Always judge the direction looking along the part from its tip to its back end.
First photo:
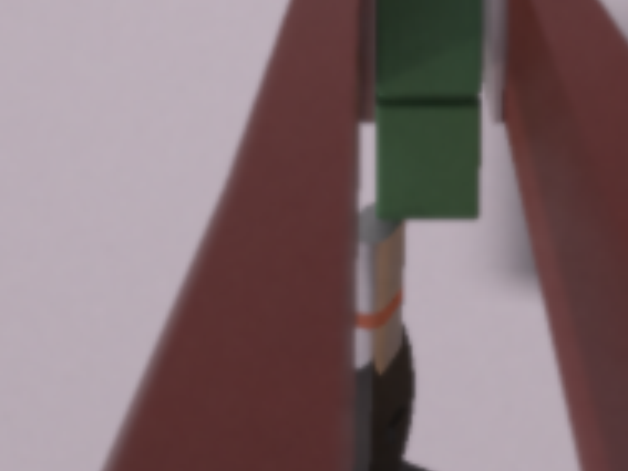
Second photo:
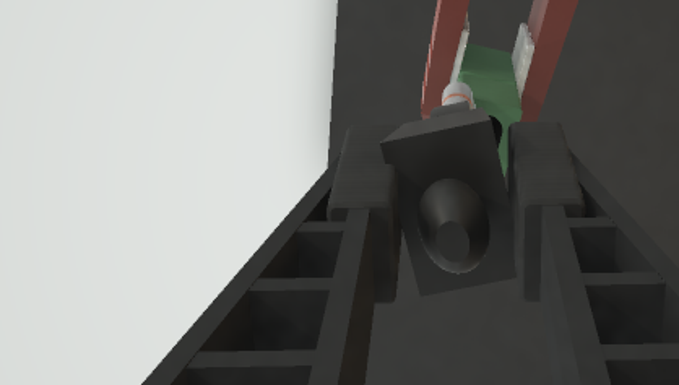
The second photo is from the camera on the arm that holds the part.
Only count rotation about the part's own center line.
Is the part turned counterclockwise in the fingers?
no
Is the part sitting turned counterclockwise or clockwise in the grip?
clockwise
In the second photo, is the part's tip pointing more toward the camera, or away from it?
away
